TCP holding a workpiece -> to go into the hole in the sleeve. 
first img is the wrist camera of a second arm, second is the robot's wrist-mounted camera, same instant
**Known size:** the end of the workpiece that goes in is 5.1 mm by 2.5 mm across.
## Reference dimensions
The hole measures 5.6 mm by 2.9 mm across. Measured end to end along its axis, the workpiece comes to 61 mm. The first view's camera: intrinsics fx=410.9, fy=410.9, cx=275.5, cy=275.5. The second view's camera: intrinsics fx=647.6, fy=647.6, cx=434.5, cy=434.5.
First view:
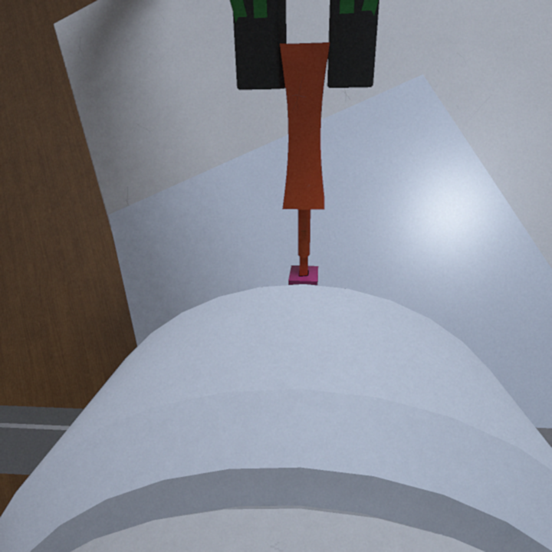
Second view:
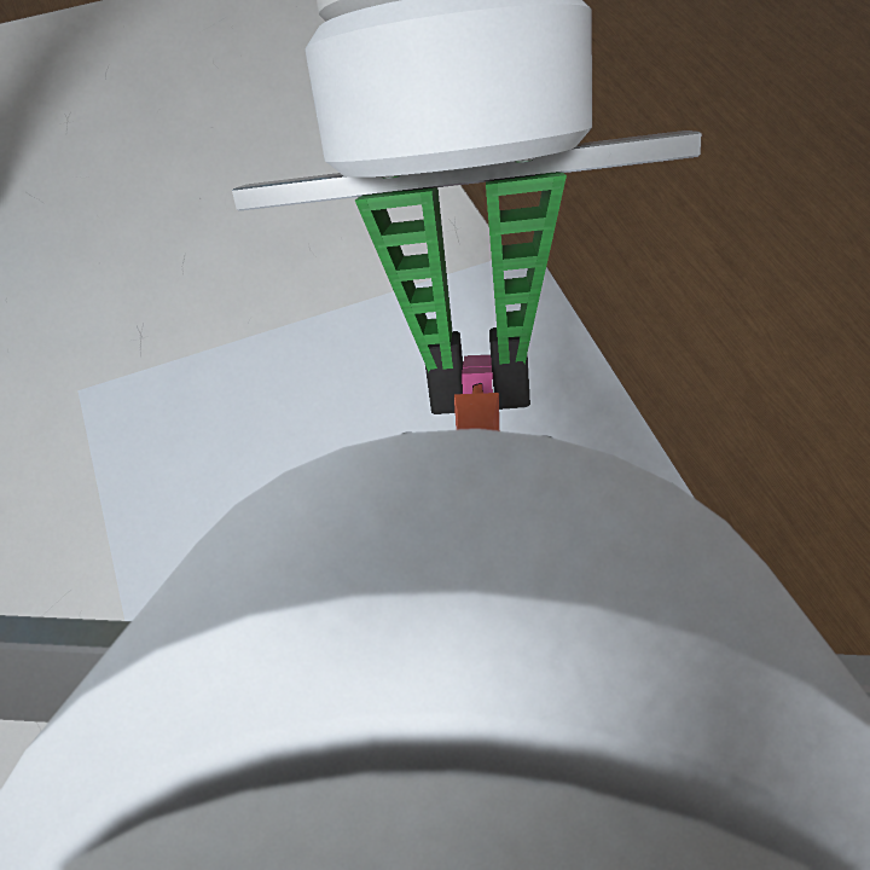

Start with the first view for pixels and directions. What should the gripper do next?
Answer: It's lined up and straight, so slide it straight in.
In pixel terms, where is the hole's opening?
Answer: (303, 272)
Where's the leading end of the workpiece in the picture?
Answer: (303, 272)
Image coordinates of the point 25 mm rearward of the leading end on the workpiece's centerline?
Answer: (304, 192)
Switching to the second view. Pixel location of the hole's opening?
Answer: (477, 392)
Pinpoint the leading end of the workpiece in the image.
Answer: (477, 392)
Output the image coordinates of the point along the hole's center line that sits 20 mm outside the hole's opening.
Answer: (477, 413)
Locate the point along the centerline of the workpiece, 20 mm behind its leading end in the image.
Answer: (477, 413)
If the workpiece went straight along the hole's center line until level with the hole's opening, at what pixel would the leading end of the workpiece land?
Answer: (477, 392)
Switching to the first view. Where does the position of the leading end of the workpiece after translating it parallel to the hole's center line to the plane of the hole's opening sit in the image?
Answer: (303, 272)
